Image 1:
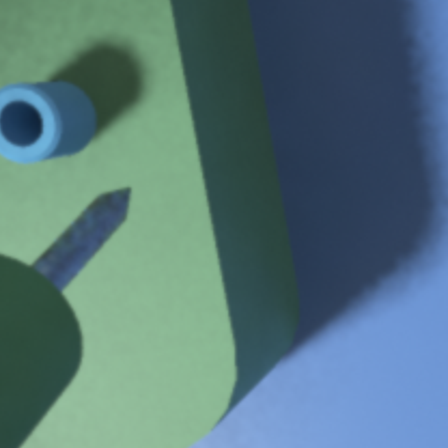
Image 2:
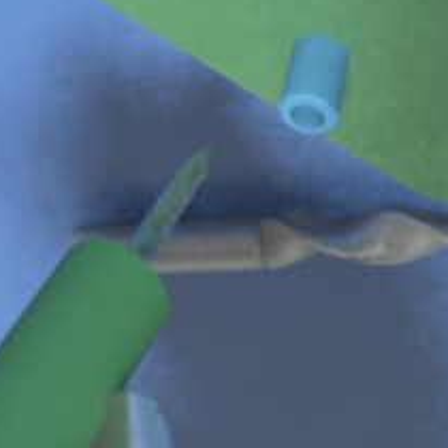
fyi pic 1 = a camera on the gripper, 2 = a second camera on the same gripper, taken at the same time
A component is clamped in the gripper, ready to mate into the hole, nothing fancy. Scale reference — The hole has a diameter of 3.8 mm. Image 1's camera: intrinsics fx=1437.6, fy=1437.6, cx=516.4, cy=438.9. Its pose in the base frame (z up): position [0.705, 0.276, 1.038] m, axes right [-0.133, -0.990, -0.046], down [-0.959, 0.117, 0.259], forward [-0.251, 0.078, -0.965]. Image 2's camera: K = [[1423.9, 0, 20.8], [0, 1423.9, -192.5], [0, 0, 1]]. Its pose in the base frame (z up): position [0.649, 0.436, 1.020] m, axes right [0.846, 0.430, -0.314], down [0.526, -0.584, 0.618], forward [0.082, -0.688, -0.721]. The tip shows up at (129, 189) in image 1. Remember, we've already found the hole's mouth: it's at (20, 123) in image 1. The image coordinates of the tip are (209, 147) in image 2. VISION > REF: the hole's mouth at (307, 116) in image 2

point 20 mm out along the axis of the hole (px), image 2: (272, 273)
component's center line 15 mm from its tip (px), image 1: (55, 268)

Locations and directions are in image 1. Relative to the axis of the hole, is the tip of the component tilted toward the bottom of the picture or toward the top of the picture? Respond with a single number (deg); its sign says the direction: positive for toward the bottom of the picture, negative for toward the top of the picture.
-16

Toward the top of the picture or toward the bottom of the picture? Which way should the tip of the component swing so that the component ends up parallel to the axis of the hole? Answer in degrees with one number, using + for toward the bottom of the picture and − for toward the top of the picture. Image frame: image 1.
16
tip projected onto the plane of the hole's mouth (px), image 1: (141, 185)

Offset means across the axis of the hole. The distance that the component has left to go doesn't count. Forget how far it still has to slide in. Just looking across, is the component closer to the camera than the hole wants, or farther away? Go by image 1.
closer

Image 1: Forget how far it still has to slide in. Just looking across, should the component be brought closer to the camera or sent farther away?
farther away

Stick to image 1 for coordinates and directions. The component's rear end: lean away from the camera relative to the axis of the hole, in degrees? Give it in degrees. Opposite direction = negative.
8

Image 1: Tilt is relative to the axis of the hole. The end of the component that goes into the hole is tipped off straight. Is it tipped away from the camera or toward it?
toward
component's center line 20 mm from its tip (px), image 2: (134, 259)
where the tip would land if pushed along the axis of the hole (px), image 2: (216, 123)
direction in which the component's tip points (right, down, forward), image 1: [0.12, -0.53, 0.84]
